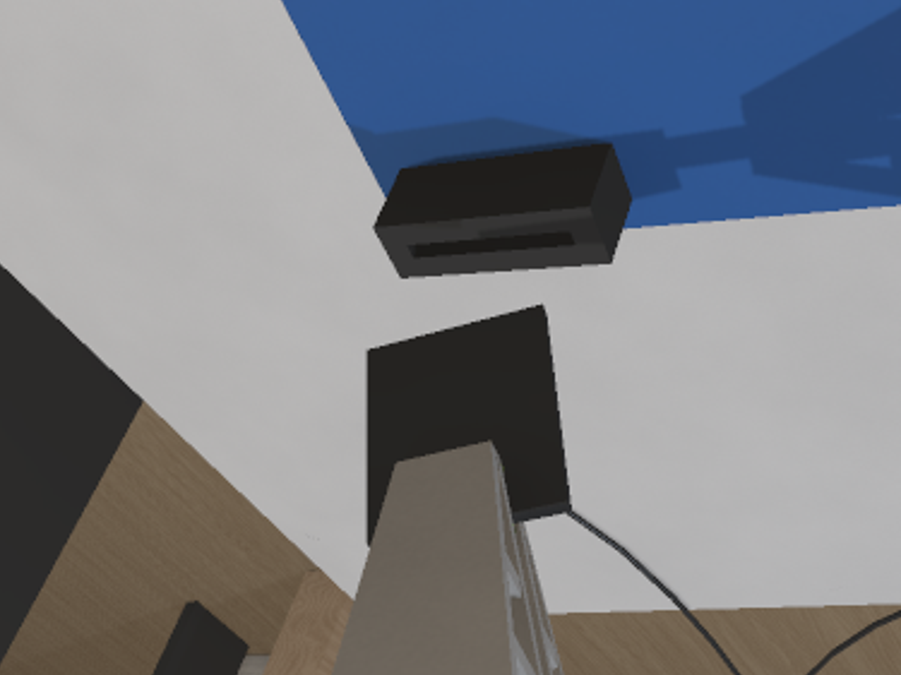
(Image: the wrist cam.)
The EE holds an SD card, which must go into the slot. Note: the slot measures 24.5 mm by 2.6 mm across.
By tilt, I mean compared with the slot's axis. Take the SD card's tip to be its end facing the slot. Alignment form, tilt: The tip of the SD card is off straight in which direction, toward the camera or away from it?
The tip is off straight by 9.8° away from the camera.
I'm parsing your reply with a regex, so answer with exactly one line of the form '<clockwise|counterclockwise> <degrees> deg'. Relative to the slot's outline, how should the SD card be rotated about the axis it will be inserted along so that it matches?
counterclockwise 3.8 deg
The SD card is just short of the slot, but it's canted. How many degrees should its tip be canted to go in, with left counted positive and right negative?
-17.6°
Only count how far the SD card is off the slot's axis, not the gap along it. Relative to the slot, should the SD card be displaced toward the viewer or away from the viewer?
Toward the viewer
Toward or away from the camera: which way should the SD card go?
Toward the camera
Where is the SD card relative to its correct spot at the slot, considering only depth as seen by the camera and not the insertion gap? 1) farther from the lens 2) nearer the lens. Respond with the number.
1
